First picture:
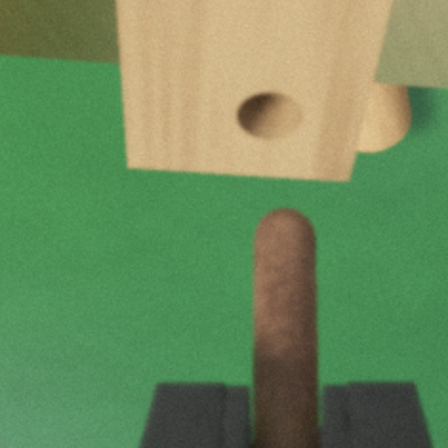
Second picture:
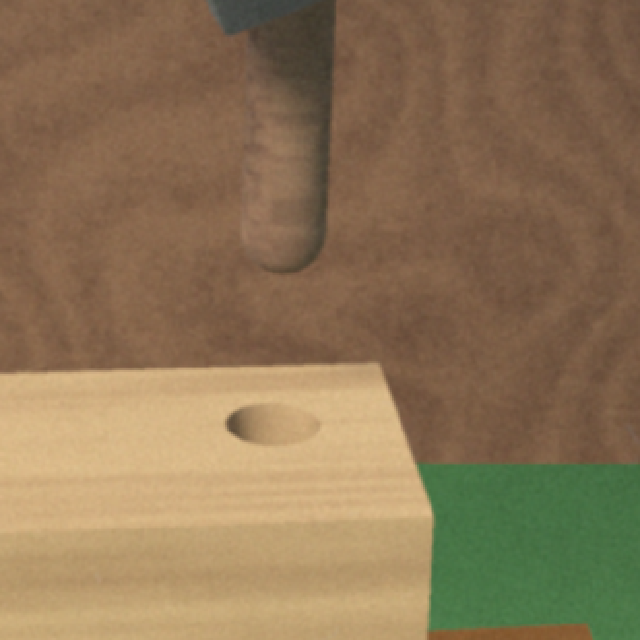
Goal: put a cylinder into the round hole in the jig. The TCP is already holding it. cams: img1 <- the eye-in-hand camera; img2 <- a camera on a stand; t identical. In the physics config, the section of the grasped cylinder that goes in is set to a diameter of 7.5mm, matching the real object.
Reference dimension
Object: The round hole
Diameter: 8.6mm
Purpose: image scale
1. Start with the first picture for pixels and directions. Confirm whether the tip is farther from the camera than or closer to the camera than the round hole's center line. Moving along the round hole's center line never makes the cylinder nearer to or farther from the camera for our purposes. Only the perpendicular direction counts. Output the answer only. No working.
farther
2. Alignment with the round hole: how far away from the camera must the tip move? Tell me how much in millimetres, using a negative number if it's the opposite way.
-0.8
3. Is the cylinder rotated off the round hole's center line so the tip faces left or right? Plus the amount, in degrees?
0°
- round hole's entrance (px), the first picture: [269, 116]
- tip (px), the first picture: [284, 214]
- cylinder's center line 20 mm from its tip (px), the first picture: [285, 358]
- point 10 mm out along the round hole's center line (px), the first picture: [269, 180]
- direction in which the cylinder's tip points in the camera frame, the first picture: [-0.01, -0.92, 0.39]
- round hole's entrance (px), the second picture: [272, 424]
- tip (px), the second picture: [282, 269]
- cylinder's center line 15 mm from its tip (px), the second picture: [288, 114]
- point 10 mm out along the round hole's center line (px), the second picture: [276, 324]
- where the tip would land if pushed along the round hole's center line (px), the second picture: [277, 414]
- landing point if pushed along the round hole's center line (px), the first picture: [284, 121]
